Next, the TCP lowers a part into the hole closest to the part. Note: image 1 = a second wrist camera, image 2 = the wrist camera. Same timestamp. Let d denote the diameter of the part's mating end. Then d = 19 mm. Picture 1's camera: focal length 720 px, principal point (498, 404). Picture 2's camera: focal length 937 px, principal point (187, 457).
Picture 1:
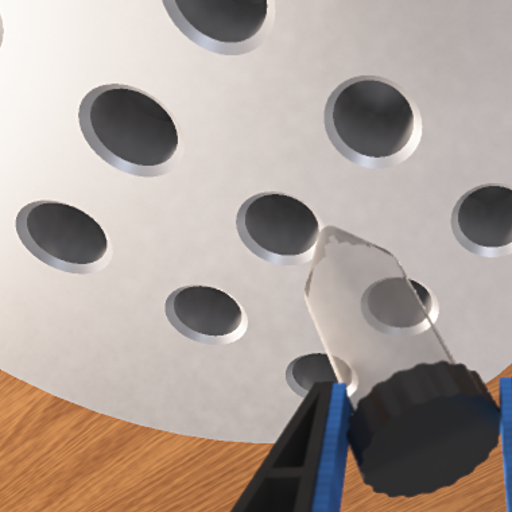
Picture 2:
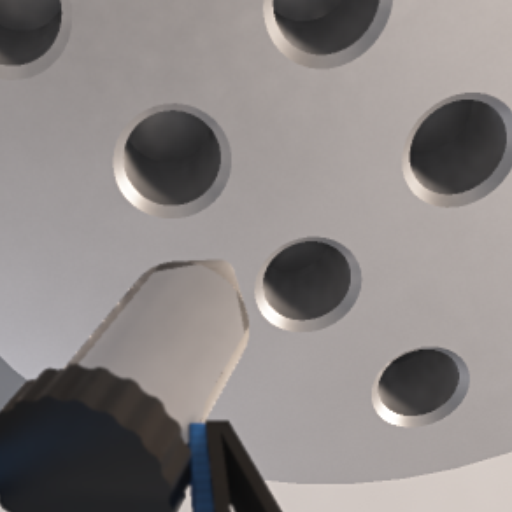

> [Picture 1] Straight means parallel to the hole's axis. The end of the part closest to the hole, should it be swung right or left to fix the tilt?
It should be swung right.
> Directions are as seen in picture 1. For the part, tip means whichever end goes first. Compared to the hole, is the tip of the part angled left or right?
Left.
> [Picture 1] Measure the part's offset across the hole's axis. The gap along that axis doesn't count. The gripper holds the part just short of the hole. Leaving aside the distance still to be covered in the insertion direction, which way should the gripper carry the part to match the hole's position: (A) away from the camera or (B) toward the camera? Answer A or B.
B
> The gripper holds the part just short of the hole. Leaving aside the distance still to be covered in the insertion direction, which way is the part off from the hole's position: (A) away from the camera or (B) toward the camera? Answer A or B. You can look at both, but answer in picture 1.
A
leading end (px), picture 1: (329, 235)
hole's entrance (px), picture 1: (373, 124)
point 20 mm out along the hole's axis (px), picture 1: (367, 166)
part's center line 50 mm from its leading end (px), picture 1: (415, 410)
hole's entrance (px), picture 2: (172, 163)
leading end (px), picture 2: (220, 272)
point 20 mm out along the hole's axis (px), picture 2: (177, 205)
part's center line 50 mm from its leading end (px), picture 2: (102, 444)
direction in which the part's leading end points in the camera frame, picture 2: [0.31, -0.57, 0.76]
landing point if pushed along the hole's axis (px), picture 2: (201, 162)
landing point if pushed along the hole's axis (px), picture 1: (349, 125)
